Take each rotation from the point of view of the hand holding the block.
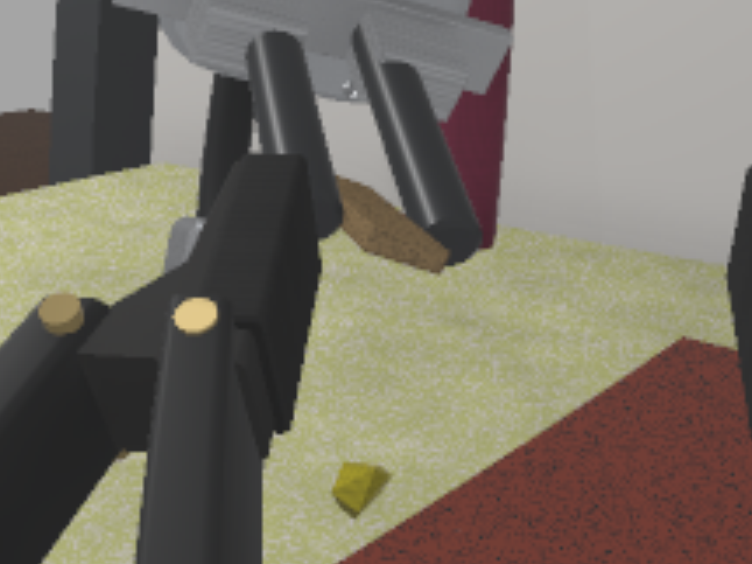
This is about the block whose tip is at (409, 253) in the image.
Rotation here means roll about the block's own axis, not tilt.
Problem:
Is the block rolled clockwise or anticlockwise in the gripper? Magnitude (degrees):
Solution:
anticlockwise, 7°
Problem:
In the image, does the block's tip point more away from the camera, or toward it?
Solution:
toward
